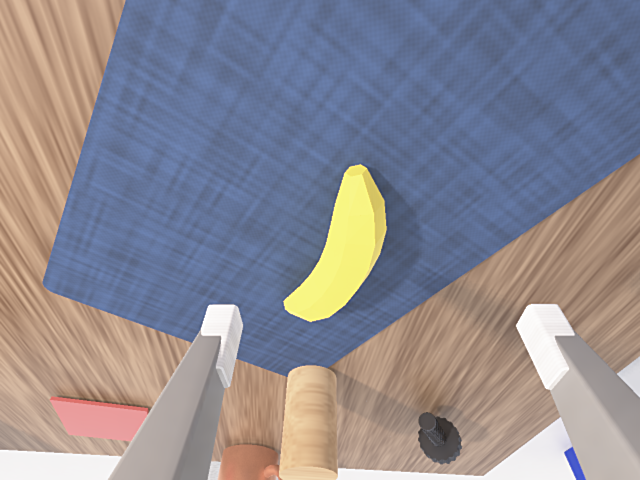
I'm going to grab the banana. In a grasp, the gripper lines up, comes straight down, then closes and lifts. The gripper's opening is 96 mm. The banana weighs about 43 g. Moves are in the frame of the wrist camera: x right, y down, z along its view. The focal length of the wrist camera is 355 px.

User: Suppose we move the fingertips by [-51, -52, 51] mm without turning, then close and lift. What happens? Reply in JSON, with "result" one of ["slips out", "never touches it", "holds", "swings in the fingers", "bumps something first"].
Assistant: {"result": "bumps something first"}
